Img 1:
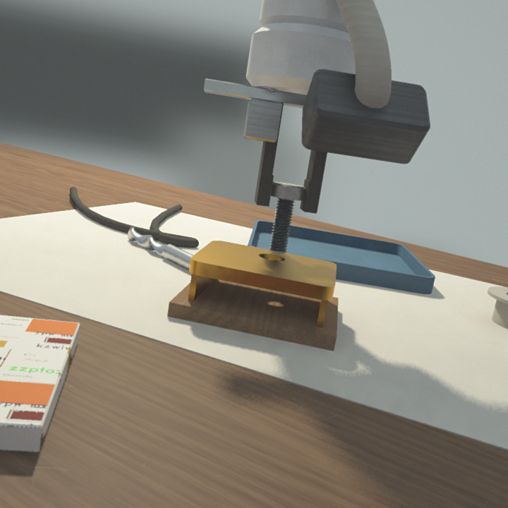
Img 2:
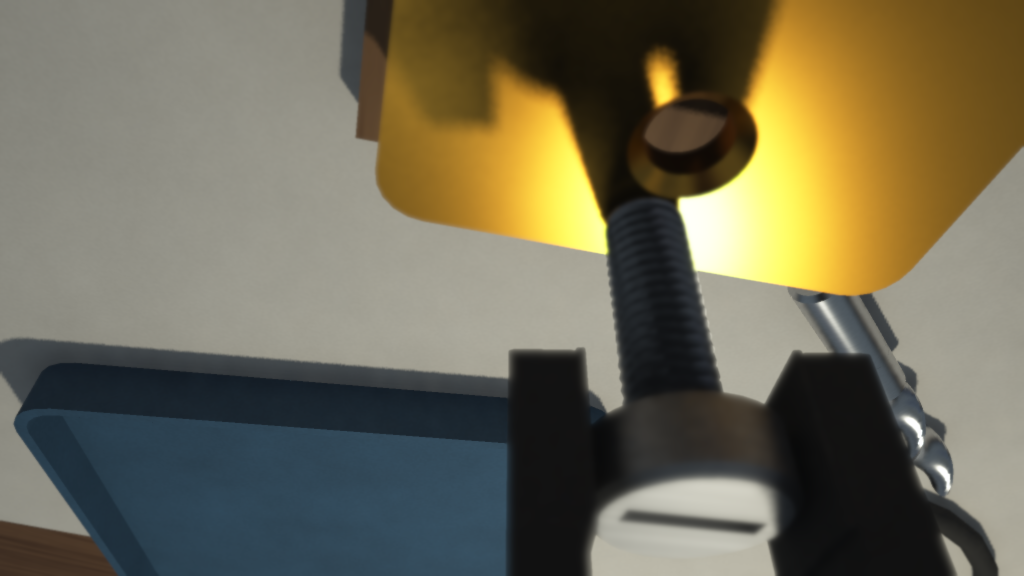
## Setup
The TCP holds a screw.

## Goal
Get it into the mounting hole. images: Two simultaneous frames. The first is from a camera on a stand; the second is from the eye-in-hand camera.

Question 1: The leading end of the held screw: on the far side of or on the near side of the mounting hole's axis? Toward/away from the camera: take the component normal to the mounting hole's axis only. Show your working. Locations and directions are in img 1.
Img 1: leading end at (277, 251), mounting hole at (271, 257)
Img 2: leading end at (644, 225), mounting hole at (692, 149)
Let g be the gap along the axis, d the offset away from img 1's camera, and s the offset to the right in img 1
s ≈ 2.7 mm
In img 1 it looks 3.6 mm out along the axis: 0.98 g + 0.22 d = 3.6
In img 2 it looks 7.1 mm out along the axis: 0.61 g + 0.68 d - 0.4 s = 7.1
Solving: g = 1.2 mm, d = 10.9 mm
Answer: far side
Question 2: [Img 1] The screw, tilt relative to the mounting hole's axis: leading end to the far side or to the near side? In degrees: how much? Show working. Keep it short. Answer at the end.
If it were straight, the screw would be seen about 78° from end-on
It's seen about 81° from end-on
Its tail end leans 81 - 78 = 3° to the far side, so its leading end points to the near side
Answer: 3° to the near side
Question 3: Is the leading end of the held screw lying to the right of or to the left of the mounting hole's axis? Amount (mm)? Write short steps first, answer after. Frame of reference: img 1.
Leading end at (277, 251), mounting hole at (271, 257)
Gap along the axis ≈ 1.3 mm
Pushed straight in, it lands at (277, 253)
Its miss has a component of 5.0 px right
Scale that way ≈ 1.86 px/mm
Offset = 5.0 / 1.86 = 2.7 mm
Answer: 2.7 mm right
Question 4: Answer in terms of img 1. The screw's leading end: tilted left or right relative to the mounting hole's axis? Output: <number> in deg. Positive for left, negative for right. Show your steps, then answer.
Leading end at (277, 251)
30 mm back along its center line: (286, 197)
If it were straight, that would be at (287, 197)
The difference has a component of 0.7 px left
At about 1.86 px/mm, that's 0.7 / 1.86 = 0.4 mm
Its tail end leans asin(0.4 / 30) = 1° that way, so its leading end points right
Answer: -1
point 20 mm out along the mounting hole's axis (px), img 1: (278, 220)
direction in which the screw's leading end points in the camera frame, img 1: [-0.15, 0.97, 0.17]
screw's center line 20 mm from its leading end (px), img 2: (666, 361)
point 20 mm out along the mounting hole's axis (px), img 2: (727, 276)
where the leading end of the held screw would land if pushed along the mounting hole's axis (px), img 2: (642, 218)
